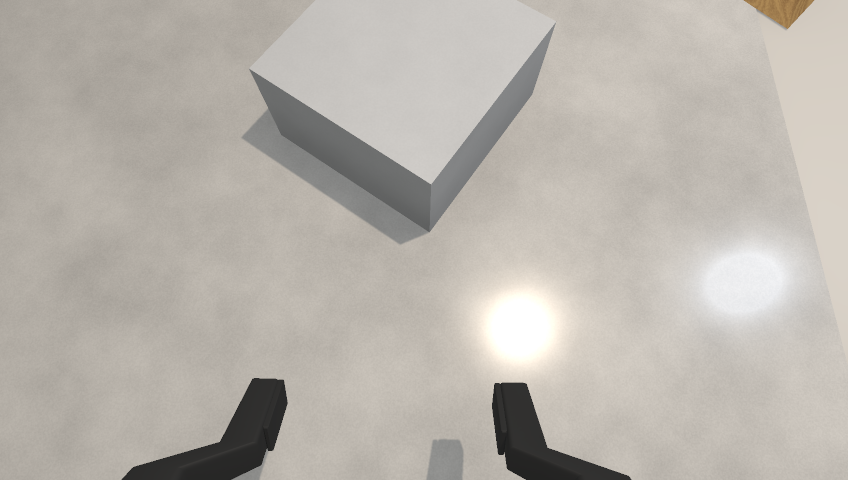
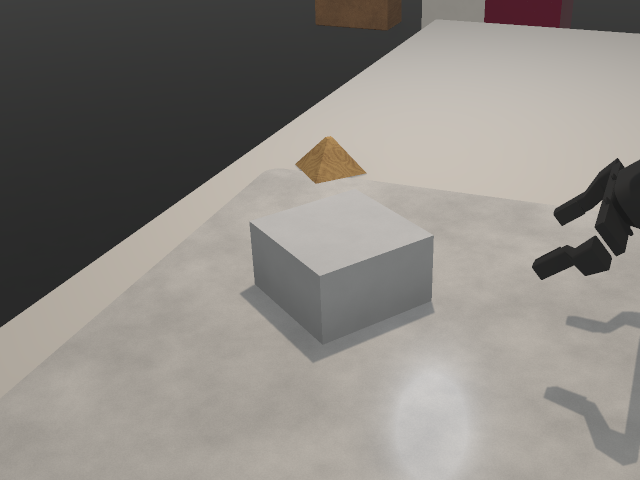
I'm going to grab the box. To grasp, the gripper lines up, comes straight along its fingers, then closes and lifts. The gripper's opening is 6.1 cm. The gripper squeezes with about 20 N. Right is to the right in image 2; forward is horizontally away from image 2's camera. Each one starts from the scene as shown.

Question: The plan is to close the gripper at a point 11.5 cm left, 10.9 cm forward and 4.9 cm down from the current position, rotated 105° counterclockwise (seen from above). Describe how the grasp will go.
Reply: It slips out as the fingers close.

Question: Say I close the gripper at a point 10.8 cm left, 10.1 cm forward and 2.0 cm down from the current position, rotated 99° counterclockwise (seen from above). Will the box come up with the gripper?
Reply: No.

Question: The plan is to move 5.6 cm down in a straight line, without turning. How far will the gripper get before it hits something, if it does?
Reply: All the way

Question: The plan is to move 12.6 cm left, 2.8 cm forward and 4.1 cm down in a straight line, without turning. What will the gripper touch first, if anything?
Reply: The box

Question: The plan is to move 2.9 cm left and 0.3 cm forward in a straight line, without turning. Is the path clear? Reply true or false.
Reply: true
